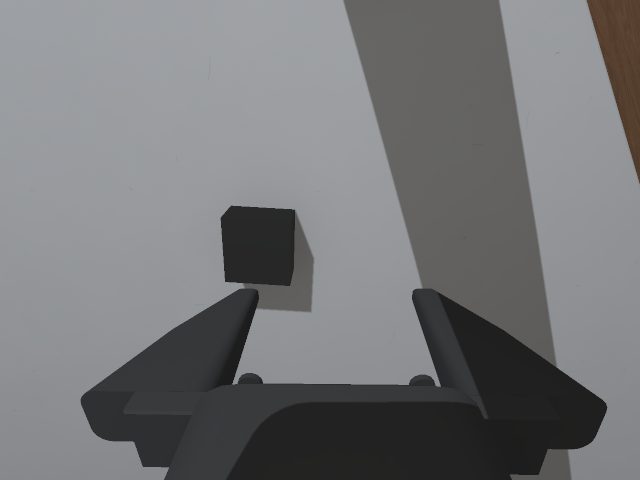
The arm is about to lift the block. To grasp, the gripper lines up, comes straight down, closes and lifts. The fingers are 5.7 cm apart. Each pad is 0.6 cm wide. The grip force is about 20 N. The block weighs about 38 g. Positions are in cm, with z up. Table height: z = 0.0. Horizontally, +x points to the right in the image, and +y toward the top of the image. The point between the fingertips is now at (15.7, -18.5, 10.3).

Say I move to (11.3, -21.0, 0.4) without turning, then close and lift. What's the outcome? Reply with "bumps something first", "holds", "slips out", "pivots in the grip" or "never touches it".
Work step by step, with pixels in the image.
Open fingertips: (224, 244) and (309, 244)
Their height above the table: 0.4 cm
Way in: clear.
The fingers overlap it by 1.8 cm from their tips.
Width at the pads: 4.1 cm
Once gripped, the pads press on it head-on.
Weight: about 38 g
Center of mass: (260, 245), 0.2 cm horizontally from the middle of where it's gripped
The pads can hold that.
Answer: holds

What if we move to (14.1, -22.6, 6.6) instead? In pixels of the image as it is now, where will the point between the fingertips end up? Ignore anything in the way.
(302, 322)

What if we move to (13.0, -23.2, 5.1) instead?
(285, 313)

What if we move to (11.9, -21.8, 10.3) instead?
(240, 360)

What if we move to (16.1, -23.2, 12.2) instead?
(343, 428)
